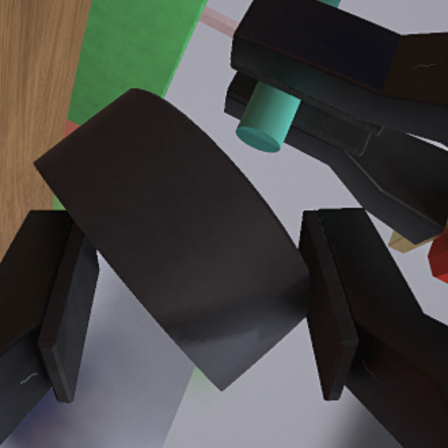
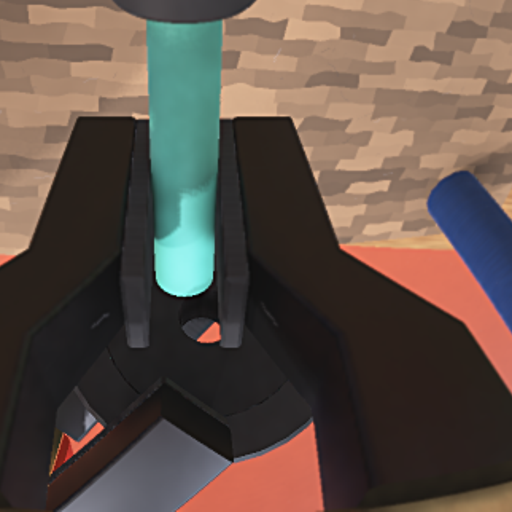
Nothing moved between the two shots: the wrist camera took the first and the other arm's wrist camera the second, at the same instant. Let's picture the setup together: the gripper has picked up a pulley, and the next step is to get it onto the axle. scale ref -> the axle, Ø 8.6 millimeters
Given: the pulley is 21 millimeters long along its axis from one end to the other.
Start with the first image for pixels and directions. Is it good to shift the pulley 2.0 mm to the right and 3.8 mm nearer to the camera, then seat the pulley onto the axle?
Not yet. Swing the pulley's rear end 25° to the right, pivoting on its leading end. Then make that move, and push it straight on.
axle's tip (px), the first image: [257, 140]
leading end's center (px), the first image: [217, 203]
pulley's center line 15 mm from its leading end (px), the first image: [151, 257]
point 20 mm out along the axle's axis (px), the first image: [212, 241]
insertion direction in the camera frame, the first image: [0.41, -0.87, 0.28]
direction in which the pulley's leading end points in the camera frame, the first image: [0.76, -0.61, 0.22]
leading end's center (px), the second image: [206, 315]
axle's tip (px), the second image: [184, 274]
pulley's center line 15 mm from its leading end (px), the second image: [202, 333]
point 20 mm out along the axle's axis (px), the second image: [184, 351]
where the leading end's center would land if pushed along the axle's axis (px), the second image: [208, 264]
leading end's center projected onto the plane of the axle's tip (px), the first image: [244, 142]

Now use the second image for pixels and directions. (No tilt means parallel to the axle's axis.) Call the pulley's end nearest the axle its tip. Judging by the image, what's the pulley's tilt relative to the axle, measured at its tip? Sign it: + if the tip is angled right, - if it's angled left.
2°

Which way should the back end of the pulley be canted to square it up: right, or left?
It should be canted right.
